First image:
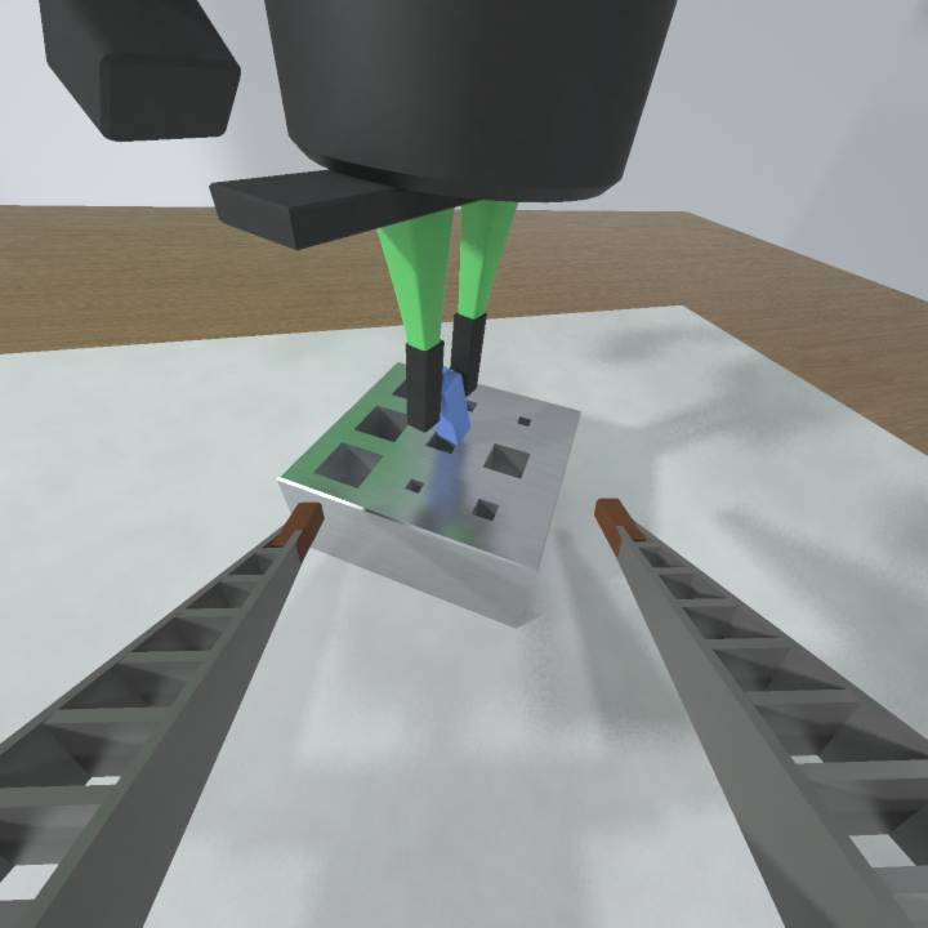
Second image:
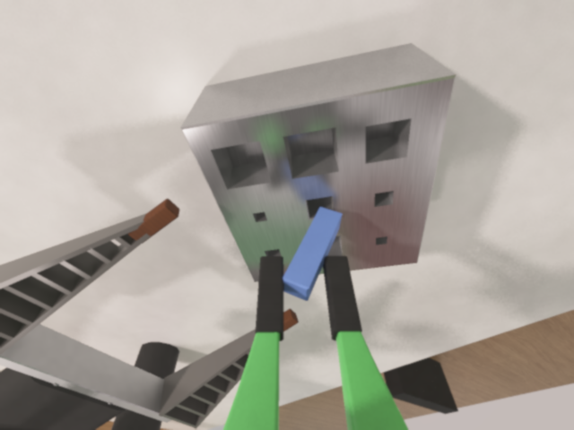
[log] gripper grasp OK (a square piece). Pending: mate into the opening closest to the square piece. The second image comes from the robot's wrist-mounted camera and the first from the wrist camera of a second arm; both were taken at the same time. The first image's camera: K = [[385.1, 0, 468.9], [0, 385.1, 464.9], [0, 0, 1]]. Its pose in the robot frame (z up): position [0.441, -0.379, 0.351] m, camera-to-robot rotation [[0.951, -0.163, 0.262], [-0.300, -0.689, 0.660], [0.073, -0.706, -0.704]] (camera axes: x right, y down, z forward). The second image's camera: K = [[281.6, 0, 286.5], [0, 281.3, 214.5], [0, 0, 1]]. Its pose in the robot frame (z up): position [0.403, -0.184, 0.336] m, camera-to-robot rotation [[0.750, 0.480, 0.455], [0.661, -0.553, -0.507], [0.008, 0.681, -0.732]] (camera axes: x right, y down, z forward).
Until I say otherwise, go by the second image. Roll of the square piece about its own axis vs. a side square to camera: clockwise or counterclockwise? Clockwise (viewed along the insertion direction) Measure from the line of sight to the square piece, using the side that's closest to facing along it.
Counterclockwise
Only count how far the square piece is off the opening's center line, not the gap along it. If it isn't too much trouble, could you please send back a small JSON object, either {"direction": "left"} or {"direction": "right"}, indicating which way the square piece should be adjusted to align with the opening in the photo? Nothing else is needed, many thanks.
{"direction": "left"}
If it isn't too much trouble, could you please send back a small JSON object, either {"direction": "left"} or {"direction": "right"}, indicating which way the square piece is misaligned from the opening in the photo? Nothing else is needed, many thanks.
{"direction": "right"}
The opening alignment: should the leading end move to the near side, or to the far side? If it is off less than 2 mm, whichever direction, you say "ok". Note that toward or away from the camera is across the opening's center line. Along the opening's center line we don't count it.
Near side
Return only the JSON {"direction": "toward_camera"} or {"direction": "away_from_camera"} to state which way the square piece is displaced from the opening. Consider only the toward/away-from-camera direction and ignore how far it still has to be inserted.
{"direction": "away_from_camera"}
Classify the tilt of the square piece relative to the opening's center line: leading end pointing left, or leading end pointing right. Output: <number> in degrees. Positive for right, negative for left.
+26
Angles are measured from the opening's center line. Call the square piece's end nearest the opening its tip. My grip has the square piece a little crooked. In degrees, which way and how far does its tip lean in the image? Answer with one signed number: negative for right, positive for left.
-26°
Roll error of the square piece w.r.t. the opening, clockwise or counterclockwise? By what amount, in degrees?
11° clockwise
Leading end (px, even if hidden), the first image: (454, 431)
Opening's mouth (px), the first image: (444, 440)
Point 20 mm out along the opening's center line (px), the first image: (445, 407)
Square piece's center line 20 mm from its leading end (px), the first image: (449, 411)
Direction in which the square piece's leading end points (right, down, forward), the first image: [0.09, 0.36, 0.93]
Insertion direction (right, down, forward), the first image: [-0.07, 0.71, 0.70]
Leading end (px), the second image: (330, 216)
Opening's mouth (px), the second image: (320, 208)
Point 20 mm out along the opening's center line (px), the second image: (324, 237)
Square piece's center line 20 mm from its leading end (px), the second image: (316, 245)
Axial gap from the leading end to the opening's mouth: 3.6 mm
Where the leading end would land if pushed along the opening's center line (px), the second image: (329, 212)
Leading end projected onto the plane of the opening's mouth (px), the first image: (454, 437)
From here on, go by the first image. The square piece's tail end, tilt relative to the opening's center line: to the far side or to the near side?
Near side
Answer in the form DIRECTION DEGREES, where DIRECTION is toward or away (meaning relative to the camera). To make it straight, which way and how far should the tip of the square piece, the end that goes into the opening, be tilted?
toward 24
